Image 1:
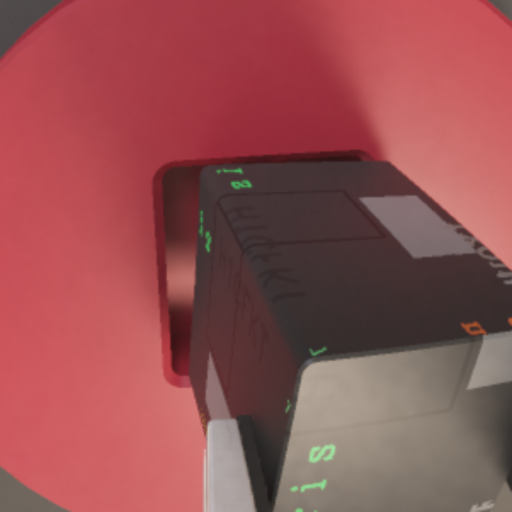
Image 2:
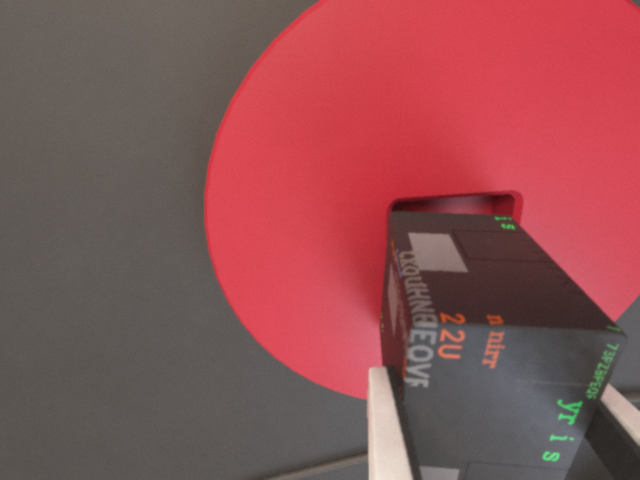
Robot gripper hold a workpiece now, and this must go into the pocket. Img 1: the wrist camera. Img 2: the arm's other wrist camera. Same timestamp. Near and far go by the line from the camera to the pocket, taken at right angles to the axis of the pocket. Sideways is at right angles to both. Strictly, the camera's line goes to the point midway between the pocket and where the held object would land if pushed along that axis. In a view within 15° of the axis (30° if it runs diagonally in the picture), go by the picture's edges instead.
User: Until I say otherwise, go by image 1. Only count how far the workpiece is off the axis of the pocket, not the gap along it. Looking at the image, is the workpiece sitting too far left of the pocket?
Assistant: No

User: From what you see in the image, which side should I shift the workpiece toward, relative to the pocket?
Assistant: The left

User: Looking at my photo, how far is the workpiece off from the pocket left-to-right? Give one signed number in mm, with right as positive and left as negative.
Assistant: +5 mm

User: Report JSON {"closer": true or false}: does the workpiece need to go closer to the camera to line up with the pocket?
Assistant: {"closer": false}

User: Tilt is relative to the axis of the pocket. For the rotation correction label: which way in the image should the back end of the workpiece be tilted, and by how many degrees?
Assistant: Left, 5°

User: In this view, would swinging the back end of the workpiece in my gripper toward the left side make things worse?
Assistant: No

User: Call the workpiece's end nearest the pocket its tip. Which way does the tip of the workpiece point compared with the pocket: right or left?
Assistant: Left

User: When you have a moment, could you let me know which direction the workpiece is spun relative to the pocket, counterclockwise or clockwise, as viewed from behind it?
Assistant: Clockwise

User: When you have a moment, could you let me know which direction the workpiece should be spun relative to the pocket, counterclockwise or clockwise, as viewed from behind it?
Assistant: Counterclockwise

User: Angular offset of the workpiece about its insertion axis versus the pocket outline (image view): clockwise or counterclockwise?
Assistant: clockwise
